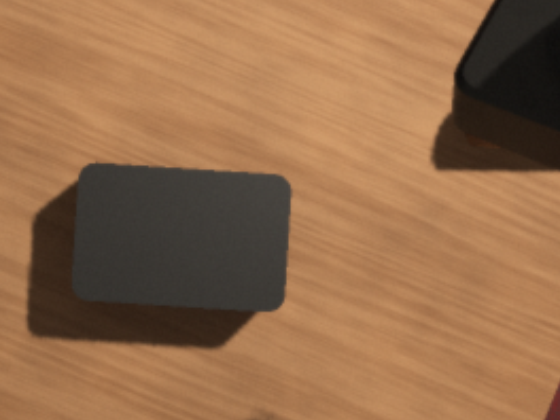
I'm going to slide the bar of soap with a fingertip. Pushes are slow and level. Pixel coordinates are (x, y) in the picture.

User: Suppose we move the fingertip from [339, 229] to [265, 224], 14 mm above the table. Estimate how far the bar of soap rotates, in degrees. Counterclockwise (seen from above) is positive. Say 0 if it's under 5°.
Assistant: 0
